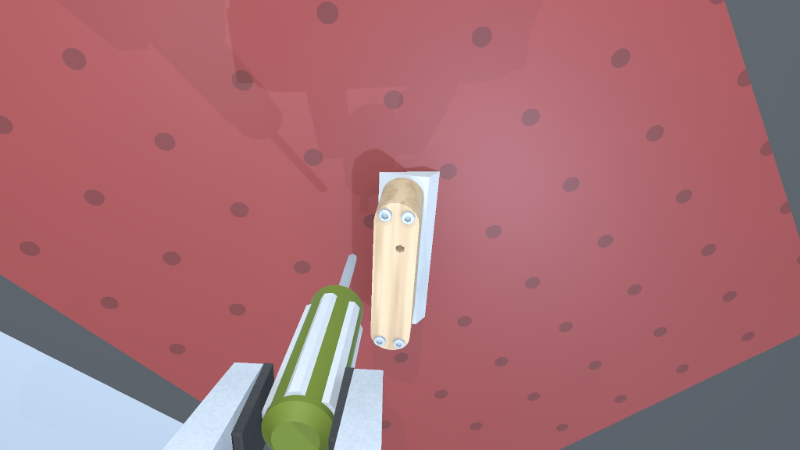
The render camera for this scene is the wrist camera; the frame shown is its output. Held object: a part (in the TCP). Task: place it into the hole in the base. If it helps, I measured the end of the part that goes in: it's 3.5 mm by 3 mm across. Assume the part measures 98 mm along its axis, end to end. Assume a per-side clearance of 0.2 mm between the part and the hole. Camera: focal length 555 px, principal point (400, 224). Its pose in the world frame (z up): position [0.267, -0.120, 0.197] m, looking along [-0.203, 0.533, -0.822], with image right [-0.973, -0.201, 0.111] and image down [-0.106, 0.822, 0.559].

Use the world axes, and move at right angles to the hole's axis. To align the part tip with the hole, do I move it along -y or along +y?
-y
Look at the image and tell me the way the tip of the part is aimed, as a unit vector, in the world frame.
[-0.20, 0.20, -0.96]
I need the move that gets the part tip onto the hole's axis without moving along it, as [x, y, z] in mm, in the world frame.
[-16.3, -2.3, 4.1]
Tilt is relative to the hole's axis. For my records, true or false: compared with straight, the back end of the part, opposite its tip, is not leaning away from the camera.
True
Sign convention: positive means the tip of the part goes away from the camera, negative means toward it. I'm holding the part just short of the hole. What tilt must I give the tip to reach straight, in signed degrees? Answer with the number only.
-14
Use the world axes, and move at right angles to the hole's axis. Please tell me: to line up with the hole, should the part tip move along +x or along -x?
-x
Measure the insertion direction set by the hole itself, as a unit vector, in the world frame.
[-0.24, -0.04, -0.97]
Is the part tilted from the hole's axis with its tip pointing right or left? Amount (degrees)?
Left, 1°
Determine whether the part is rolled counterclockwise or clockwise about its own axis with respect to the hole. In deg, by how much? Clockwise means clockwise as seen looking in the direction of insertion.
Unclear from this view: probably between 4° clockwise and 30° counterclockwise. I'd look again from closer, or from another side.
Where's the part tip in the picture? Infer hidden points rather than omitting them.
(352, 257)
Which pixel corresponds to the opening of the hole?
(399, 248)
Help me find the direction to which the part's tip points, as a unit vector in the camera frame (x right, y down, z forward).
[0.05, -0.35, 0.93]
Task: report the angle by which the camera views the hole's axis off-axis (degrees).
37°
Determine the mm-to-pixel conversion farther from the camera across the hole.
2.0
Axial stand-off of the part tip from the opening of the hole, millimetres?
9.4 mm
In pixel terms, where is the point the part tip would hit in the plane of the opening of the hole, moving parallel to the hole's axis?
(357, 243)
